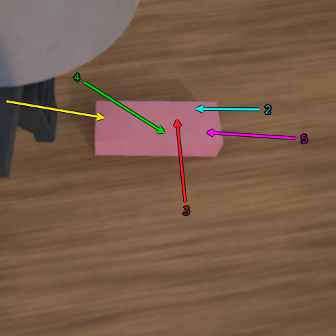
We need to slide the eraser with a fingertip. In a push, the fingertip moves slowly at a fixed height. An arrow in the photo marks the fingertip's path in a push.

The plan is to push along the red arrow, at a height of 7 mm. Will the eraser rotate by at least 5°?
Yes.

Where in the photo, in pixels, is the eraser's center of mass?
(155, 128)

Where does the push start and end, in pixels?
From (185, 201) to (177, 120)
